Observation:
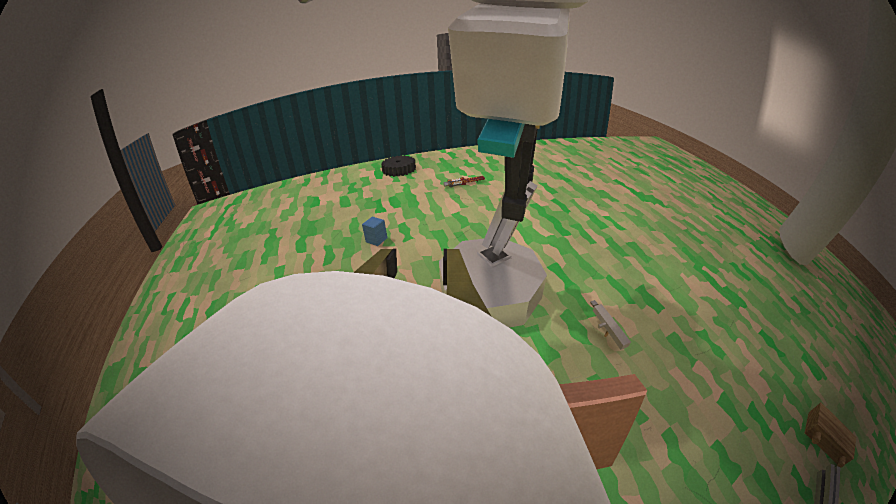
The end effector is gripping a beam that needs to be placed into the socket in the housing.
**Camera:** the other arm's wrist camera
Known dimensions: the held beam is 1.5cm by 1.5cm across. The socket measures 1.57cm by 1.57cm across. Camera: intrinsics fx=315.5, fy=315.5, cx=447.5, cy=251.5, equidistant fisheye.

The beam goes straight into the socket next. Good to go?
Not yet. Swing the beam's rear end 13 degrees left and 17 degrees to the far side, pivoting on its tip. Twist it 24 degrees clockwise, as seen from its rear end. Move the beam 3 mm to the near side. Then slide it straight in.
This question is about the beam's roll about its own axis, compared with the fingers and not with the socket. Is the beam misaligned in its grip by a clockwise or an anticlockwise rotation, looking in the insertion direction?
Clockwise
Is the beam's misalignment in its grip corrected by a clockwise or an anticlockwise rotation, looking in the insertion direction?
Anticlockwise
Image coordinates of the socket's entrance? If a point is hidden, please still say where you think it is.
(494, 253)
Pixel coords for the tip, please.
(495, 244)
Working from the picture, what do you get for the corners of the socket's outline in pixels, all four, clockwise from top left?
(479, 251), (496, 245), (508, 255), (492, 262)
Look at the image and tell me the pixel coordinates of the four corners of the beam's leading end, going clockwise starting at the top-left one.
(491, 232), (508, 243), (498, 256), (481, 244)
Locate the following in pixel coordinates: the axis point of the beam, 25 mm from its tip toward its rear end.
(504, 223)
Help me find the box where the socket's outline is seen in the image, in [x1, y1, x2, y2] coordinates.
[479, 245, 508, 262]
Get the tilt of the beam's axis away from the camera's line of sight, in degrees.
38 degrees
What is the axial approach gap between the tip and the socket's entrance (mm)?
7 mm
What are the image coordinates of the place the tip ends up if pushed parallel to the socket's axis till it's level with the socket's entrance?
(494, 251)
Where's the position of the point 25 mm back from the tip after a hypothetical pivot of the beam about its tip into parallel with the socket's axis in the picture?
(496, 215)
